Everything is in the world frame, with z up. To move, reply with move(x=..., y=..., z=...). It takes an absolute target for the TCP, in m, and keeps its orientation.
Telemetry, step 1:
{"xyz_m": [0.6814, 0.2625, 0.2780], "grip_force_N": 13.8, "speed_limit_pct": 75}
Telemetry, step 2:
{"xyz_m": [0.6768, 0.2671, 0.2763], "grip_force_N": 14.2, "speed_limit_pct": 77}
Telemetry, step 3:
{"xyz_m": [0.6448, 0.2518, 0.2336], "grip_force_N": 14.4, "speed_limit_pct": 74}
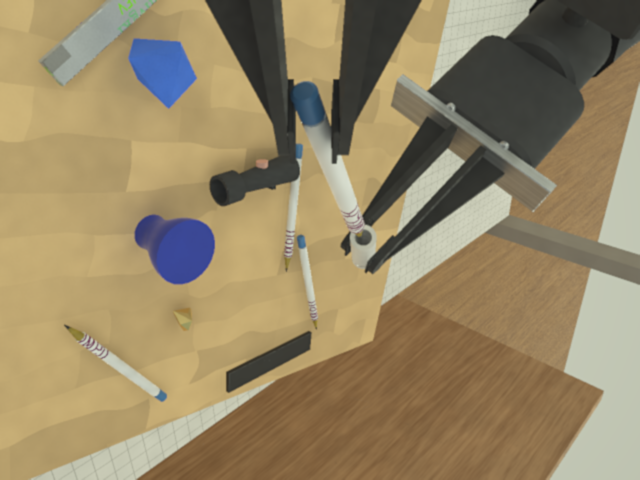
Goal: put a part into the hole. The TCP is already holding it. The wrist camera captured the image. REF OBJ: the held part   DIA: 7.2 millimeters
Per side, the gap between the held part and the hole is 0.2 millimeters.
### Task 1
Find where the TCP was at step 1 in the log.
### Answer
[0.6814, 0.2625, 0.2780]
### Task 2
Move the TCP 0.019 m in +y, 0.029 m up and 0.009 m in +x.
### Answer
move(x=0.6538, y=0.2708, z=0.2626)
